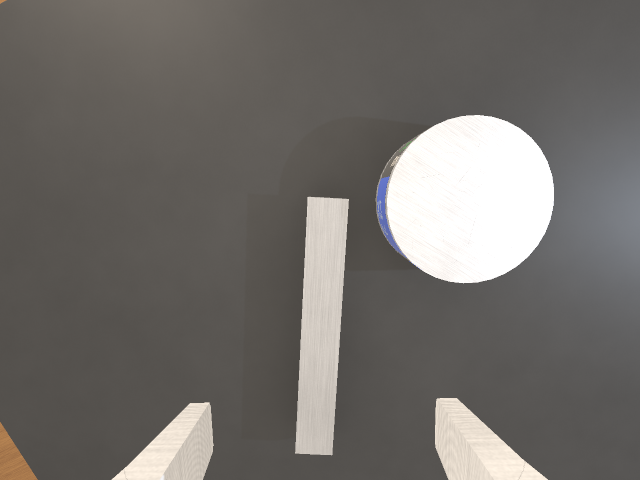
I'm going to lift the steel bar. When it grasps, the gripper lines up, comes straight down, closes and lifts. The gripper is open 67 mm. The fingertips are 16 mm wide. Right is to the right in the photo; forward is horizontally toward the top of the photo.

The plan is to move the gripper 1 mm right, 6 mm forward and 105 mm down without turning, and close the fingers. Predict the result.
It's held firmly, and lifts cleanly.
